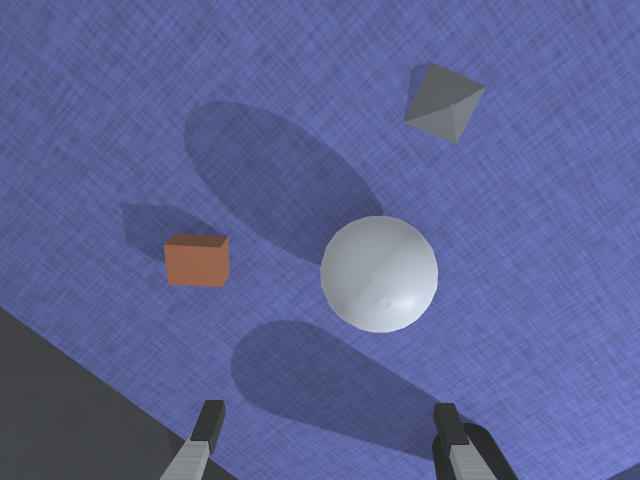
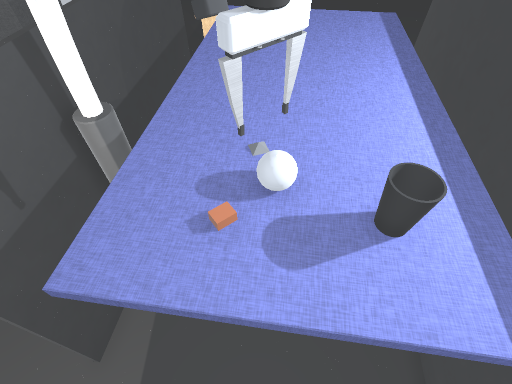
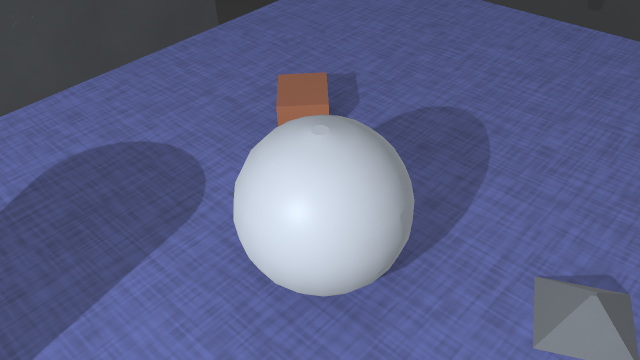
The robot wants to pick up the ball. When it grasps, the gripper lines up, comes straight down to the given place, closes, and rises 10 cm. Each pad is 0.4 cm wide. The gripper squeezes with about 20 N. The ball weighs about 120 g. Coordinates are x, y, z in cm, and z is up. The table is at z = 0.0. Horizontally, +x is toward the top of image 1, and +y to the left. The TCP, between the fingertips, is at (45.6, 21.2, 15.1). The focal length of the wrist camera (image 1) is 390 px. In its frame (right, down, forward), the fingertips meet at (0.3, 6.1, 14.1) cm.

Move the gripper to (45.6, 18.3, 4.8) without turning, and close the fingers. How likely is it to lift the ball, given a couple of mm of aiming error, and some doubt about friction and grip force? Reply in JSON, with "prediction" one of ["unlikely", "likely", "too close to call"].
{"prediction": "too close to call"}

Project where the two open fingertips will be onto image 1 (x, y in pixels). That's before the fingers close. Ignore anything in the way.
(315, 278) and (439, 279)

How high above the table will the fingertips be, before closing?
4.8 cm
